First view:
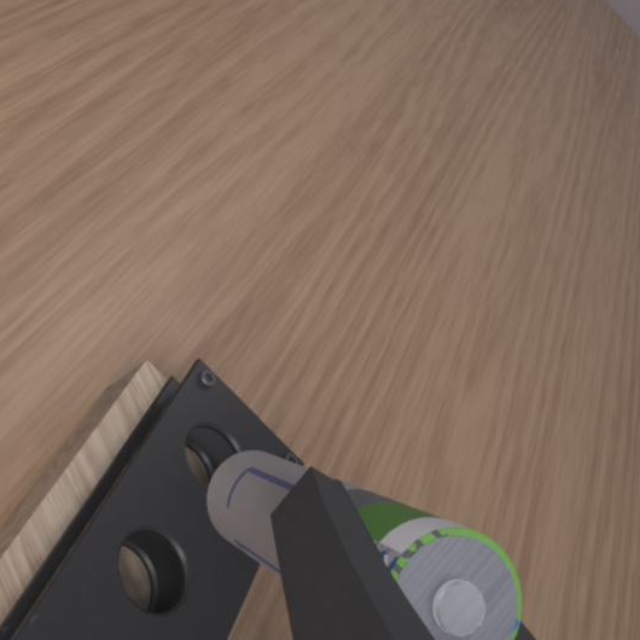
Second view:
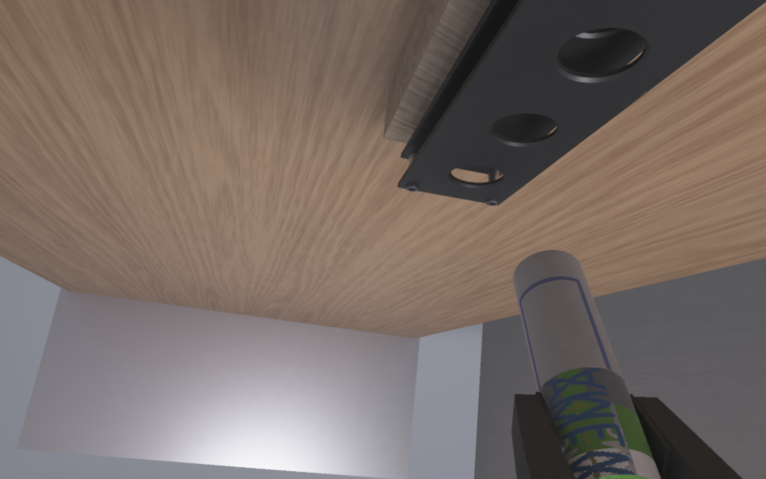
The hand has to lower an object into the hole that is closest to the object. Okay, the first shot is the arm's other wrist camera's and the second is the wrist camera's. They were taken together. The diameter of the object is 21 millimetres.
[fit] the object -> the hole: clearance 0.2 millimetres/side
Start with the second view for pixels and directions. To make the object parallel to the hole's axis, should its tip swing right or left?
Right

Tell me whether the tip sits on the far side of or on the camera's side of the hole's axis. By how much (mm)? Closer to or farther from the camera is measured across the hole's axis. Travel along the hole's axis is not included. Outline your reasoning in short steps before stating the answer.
The second view: tip at [546, 274], hole at [524, 131]
The first view: tip at [251, 498], hole at [154, 569]
Let g be the gap along the axis, d the offset away from the second view's camera, and s the offset to the right in the second view
s ≈ 8.4 mm
In the second view it looks 43.9 mm out along the axis: 0.88 g + 0.47 d - 0.01 s = 43.9
In the first view it looks -6.5 mm across the axis (down is positive): -0.85 d - 0.53 s = -6.5
Solving: g = 48.7 mm, d = 2.4 mm
So: 2.4 mm to the far side

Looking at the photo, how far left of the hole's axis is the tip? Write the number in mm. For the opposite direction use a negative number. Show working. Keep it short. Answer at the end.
Tip at [546, 274], hole at [524, 131]
Gap along the axis ≈ 48.6 mm
Pushed straight in, it lands at [550, 134]
Its miss has a component of 26.0 px right
Scale that way ≈ 3.09 px/mm
Offset = 26.0 / 3.09 = 8.4 mm
So: -8.4

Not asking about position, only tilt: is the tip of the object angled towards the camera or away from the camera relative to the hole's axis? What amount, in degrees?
33° away
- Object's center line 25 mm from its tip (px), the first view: [303, 525]
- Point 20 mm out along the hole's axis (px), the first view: [201, 551]
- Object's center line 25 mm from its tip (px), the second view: [565, 336]
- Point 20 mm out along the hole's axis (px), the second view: [522, 186]
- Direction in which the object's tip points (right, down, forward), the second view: [0.03, -0.63, 0.77]
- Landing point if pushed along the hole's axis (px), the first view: [128, 551]
